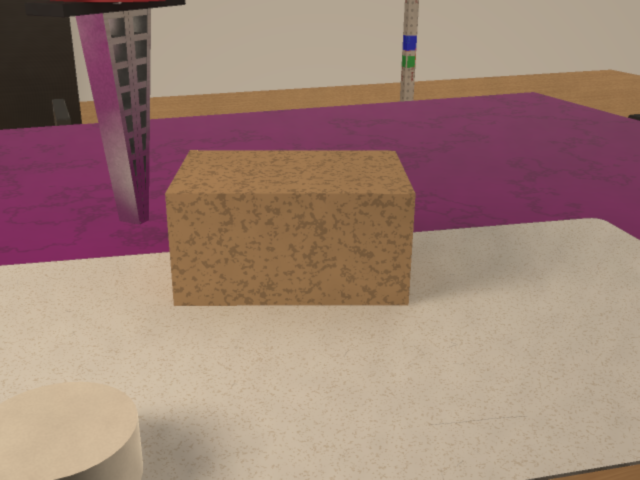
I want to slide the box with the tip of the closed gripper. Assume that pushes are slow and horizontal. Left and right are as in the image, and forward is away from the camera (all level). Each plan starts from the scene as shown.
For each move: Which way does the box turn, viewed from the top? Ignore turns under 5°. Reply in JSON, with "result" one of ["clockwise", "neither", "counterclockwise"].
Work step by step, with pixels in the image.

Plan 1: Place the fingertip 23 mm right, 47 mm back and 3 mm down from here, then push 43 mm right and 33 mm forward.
Center of mass: (292, 222)
Path: (156, 256) to (242, 234)
Looking along the push, its line passes 41 mm left of the center of mass.
Pushing on the left turns it clockwise.
Answer: {"result": "clockwise"}

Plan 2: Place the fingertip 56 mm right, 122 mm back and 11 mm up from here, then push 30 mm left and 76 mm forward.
Center of mass: (292, 222)
Path: (191, 296) to (159, 232)
Looking along the push, its line passes 67 mm left of the center of mass.
Pushing on the left turns it clockwise.
Answer: {"result": "clockwise"}

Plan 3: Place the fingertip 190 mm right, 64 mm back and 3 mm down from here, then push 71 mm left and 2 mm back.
Center of mass: (292, 222)
Path: (471, 272) to (334, 272)
Looking along the push, its line passes 23 mm left of the center of mass.
Pushing on the left turns it clockwise.
Answer: {"result": "clockwise"}

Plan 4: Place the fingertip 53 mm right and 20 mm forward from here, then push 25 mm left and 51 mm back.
Center of mass: (292, 222)
Path: (226, 210) to (170, 240)
Looking along the push, its line passes 67 mm right of the center of mass.
Pushing on the right turns it counterclockwise.
Answer: {"result": "counterclockwise"}

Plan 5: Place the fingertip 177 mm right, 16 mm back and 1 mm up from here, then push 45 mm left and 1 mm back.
Center of mass: (292, 222)
Path: (432, 230) to (354, 230)
Looking along the push, its line passes 25 mm right of the center of mass.
Pushing on the right turns it counterclockwise.
Answer: {"result": "counterclockwise"}
